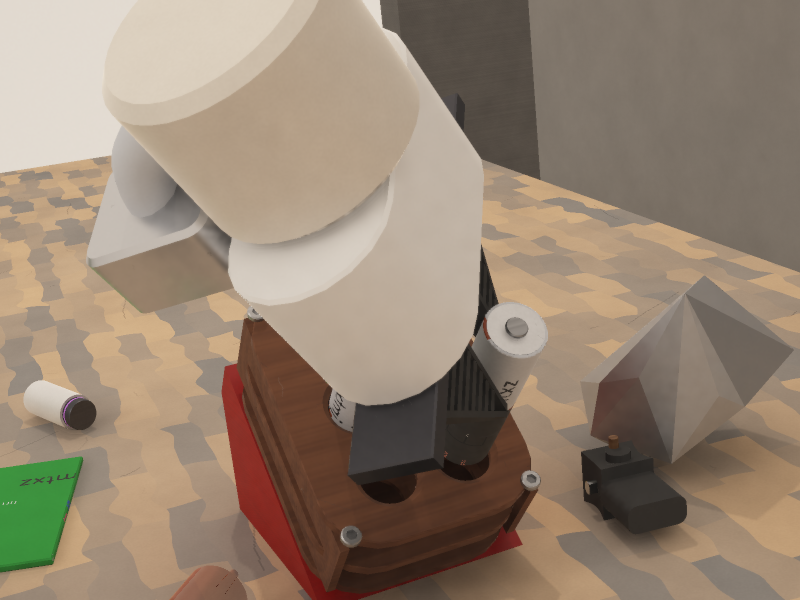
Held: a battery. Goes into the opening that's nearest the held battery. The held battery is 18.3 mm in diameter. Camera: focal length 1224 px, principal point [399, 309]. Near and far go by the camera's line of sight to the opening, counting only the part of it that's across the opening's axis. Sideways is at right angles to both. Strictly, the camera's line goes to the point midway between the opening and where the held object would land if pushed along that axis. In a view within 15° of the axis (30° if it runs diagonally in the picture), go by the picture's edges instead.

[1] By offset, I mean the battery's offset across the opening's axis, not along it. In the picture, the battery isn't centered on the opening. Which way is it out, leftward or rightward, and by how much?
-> Leftward, 2 mm
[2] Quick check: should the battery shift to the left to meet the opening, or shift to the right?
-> It should shift to the right.
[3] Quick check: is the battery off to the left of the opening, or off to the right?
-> It's off to the left.
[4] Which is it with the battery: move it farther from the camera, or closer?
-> Move it farther from the camera, 2 mm.
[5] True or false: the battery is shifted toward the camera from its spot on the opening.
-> True
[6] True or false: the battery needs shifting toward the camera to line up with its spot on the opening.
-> False
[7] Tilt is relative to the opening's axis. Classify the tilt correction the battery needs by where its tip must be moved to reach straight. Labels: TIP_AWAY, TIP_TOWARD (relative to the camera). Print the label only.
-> TIP_TOWARD
